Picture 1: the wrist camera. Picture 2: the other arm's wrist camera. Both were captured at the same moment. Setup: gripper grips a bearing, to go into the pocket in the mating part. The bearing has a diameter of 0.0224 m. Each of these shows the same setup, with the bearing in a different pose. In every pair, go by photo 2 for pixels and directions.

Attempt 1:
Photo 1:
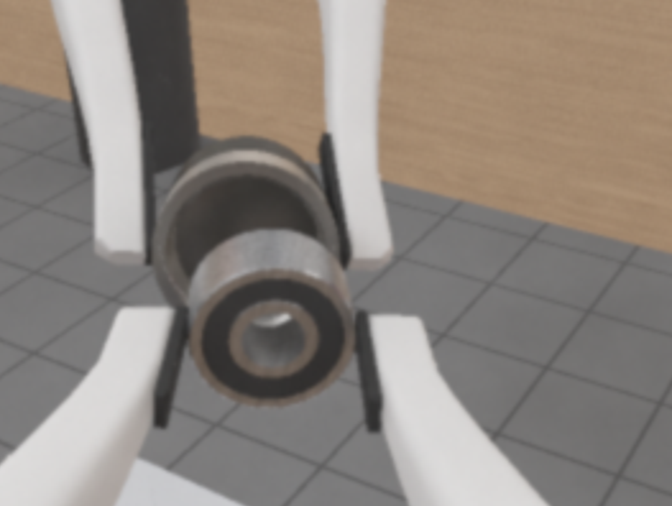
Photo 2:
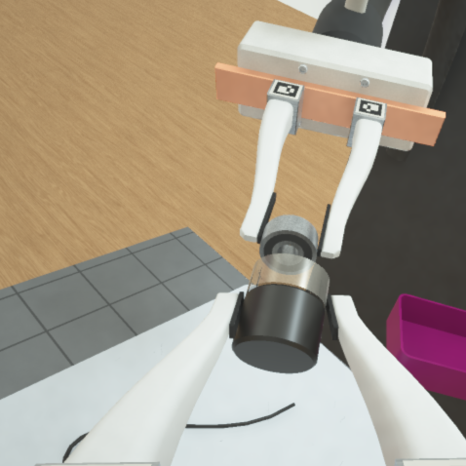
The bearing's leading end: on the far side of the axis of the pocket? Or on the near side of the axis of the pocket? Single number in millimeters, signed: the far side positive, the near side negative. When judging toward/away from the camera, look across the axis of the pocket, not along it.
+4.0

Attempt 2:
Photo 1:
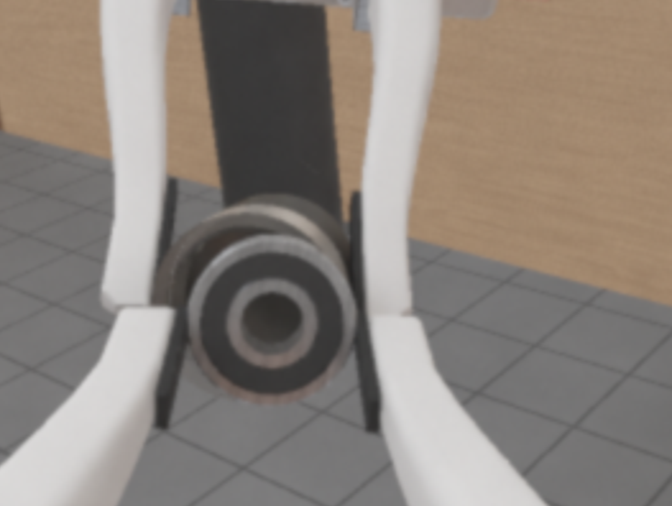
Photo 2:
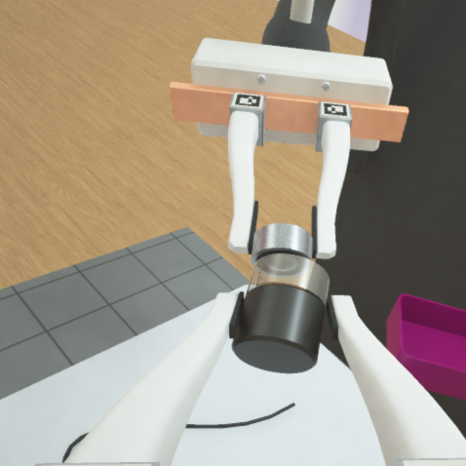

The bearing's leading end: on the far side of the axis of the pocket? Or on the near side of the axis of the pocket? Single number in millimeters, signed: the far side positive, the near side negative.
-0.1
